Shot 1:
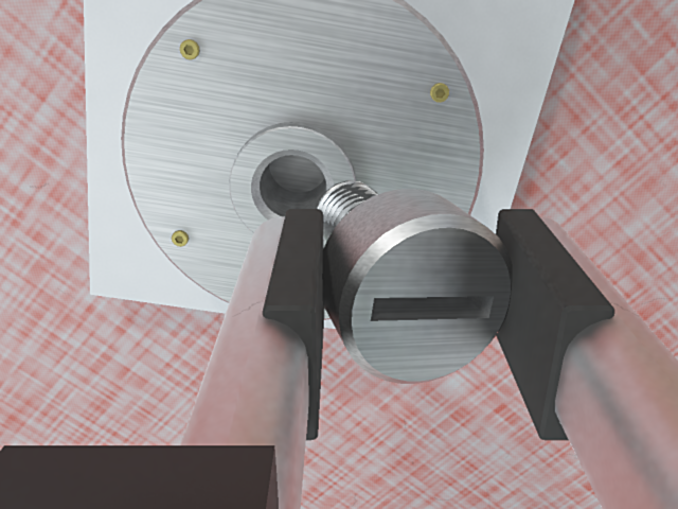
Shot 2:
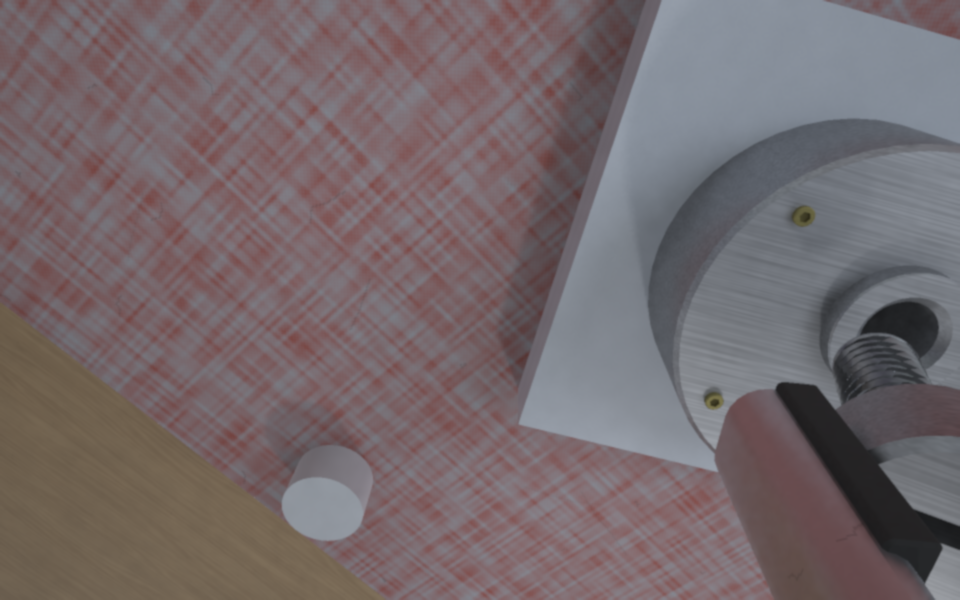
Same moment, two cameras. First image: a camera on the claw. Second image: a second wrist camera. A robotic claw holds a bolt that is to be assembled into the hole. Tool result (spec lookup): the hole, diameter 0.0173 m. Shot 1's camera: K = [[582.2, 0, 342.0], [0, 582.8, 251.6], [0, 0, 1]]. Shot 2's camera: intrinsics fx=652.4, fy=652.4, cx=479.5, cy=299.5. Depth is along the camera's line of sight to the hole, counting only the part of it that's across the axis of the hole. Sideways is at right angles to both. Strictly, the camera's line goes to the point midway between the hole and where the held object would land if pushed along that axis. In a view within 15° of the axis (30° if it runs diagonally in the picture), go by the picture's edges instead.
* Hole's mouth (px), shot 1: [292, 190]
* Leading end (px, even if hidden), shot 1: [348, 212]
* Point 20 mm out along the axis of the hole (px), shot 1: [285, 220]
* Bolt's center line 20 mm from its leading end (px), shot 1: [376, 244]
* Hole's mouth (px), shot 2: [903, 339]
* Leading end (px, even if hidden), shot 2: [873, 365]
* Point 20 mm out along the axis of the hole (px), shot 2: [957, 387]
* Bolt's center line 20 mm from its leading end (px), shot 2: [895, 420]
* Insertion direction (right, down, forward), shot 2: [0.05, -0.42, 0.91]
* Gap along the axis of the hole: 14 mm
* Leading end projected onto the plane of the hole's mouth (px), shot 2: [841, 332]
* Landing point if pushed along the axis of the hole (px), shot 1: [347, 191]

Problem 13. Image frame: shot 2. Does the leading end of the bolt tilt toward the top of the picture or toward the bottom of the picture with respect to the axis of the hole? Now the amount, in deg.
Up, 11 deg

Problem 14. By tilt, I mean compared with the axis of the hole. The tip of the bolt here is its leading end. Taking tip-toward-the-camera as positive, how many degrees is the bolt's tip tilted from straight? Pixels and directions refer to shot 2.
-12 degrees

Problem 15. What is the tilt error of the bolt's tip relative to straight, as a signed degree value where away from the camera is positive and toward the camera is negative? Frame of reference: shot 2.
+12°

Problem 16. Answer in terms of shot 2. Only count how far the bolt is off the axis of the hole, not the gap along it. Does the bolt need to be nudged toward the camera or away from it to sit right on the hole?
Away from it

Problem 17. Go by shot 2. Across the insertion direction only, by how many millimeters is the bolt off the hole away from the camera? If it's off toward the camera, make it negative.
-12 mm
